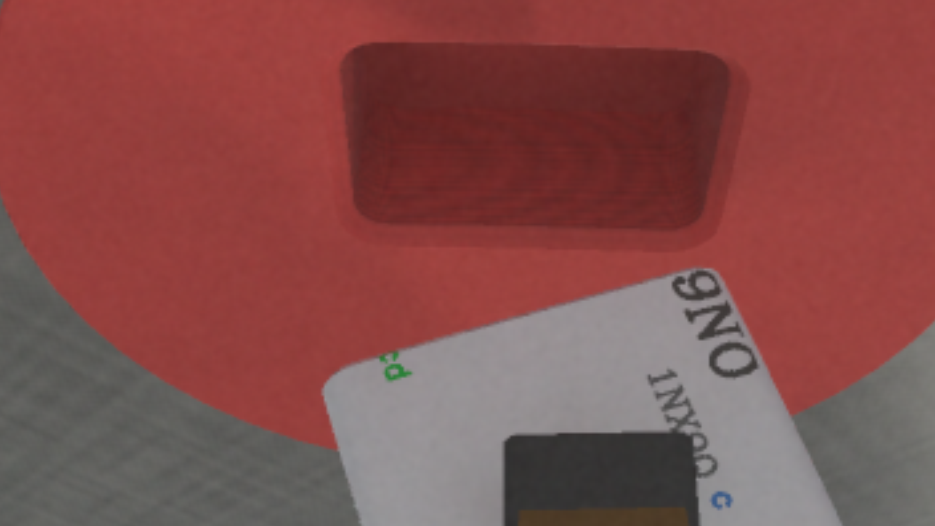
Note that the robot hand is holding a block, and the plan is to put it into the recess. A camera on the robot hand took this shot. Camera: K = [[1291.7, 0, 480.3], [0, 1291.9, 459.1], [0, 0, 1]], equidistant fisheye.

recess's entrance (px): [532, 153]
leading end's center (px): [525, 384]
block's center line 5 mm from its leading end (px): [540, 423]
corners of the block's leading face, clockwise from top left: [326, 370], [711, 261], [686, 396], [360, 493]
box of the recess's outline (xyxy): [335, 54, 737, 243]
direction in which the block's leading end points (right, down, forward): [-0.30, -0.84, 0.46]
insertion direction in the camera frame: [0.02, -0.86, 0.51]
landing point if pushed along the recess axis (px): [525, 192]
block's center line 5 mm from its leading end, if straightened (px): [525, 424]
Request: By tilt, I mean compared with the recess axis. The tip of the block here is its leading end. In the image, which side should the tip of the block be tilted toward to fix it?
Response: Right
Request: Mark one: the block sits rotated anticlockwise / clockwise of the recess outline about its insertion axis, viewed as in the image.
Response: anticlockwise
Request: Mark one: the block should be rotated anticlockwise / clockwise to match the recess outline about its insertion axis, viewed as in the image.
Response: clockwise
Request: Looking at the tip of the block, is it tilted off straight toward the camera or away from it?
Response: Toward
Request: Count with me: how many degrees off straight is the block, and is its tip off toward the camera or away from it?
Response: 3 degrees, toward the camera.
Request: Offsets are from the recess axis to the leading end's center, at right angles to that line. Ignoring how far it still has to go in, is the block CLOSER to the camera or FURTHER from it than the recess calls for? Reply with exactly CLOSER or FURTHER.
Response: FURTHER
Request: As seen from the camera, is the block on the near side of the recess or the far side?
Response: far
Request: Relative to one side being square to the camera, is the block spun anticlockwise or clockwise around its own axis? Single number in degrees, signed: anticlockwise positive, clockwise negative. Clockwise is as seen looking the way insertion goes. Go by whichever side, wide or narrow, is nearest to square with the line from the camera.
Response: -10
